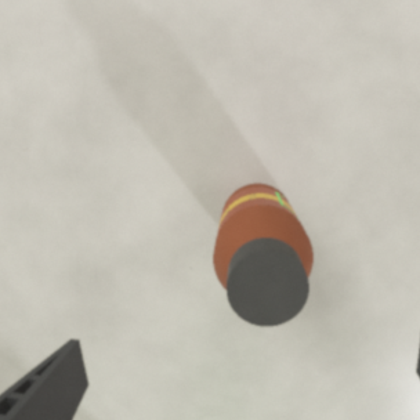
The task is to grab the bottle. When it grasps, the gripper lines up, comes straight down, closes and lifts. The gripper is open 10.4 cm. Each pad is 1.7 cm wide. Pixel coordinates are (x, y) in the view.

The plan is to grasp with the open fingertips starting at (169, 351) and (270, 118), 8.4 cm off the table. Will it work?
No.
